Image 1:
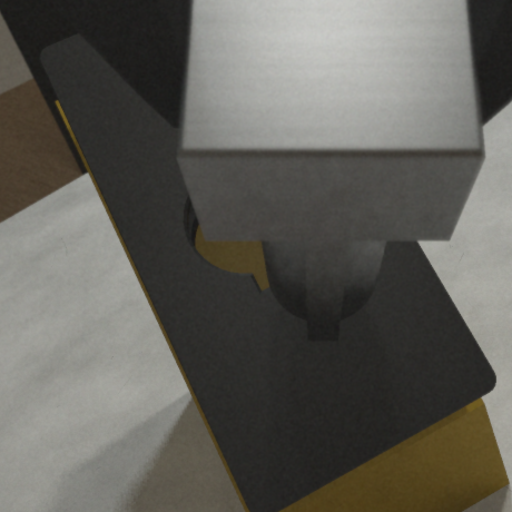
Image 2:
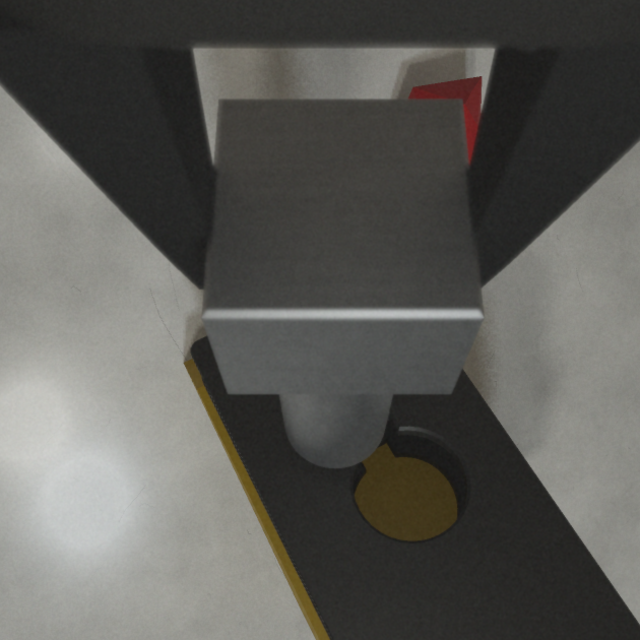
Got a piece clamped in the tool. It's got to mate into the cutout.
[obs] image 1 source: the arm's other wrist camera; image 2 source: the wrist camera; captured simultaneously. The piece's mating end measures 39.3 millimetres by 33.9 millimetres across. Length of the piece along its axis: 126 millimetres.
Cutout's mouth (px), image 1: (245, 215)
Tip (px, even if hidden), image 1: (322, 269)
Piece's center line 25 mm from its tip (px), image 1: (323, 240)
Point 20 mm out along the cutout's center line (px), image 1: (242, 194)
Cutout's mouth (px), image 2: (410, 482)
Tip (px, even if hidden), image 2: (335, 419)
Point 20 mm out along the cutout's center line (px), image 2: (414, 462)
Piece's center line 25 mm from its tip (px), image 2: (335, 393)
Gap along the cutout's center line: 7.5 mm
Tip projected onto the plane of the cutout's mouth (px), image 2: (335, 428)
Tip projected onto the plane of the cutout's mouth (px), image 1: (321, 275)
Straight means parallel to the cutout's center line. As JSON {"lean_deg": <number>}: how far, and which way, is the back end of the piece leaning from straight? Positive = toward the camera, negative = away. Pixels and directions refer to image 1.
{"lean_deg": -4}
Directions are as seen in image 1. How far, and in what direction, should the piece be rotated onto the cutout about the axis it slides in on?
28 degrees counterclockwise
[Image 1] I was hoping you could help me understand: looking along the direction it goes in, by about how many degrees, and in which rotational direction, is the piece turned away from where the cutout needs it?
28° clockwise
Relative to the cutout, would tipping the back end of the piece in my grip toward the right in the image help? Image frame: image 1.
Yes
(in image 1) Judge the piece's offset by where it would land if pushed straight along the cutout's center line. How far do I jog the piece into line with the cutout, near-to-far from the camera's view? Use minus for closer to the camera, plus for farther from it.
+19.9 mm
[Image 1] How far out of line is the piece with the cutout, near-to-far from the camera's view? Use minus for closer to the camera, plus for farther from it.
-19.9 mm
